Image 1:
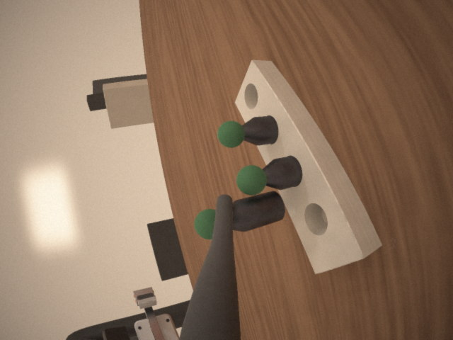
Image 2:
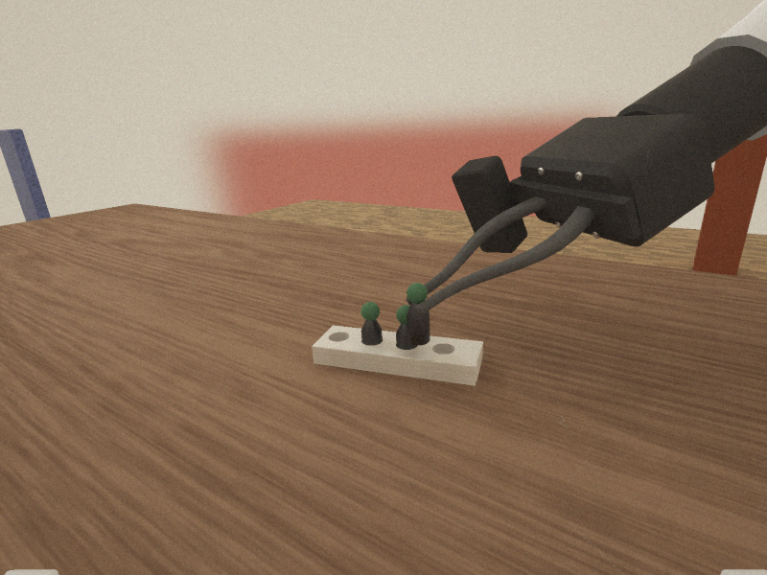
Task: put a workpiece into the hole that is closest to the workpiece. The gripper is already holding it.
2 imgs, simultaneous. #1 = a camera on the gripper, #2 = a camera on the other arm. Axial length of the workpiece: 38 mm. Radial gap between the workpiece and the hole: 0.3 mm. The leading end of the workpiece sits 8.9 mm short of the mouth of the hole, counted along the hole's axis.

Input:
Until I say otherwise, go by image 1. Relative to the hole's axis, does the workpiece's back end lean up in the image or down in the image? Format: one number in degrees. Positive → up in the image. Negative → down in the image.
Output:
0
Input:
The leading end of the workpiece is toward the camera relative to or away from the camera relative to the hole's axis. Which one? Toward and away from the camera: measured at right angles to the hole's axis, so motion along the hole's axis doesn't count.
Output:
away
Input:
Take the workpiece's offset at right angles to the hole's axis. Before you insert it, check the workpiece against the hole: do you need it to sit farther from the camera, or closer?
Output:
Closer
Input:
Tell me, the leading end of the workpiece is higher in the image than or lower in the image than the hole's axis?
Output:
higher
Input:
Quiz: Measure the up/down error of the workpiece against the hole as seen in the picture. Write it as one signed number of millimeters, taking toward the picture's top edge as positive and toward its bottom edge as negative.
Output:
+11.2 mm
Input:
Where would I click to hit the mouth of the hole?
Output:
(315, 219)
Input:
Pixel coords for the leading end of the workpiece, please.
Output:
(276, 205)
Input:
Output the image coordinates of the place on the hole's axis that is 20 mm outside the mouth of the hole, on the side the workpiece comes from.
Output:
(277, 234)
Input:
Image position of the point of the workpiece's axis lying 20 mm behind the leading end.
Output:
(236, 217)
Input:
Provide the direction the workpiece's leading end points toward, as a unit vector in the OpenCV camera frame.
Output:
[0.92, -0.18, 0.35]
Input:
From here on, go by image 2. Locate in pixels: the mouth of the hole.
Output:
(443, 348)
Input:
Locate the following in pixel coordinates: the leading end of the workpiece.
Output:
(419, 340)
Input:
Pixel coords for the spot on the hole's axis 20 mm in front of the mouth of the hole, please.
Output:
(443, 319)
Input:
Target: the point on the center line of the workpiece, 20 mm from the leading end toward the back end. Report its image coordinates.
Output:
(417, 310)
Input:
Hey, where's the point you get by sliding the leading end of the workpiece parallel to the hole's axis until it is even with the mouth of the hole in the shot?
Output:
(419, 353)
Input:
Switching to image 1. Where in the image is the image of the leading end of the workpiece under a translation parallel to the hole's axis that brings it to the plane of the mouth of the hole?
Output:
(292, 200)
